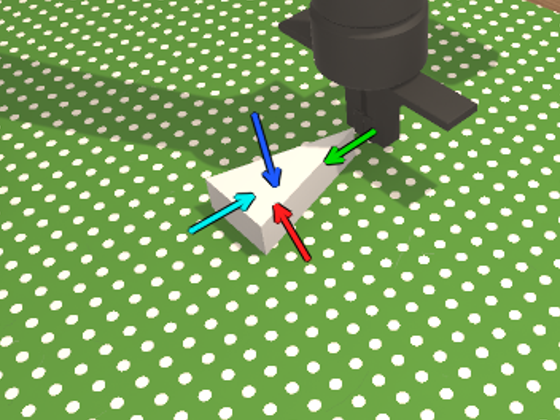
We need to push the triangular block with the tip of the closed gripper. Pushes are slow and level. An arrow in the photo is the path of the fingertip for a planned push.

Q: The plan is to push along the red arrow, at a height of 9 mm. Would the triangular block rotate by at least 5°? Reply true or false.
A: true
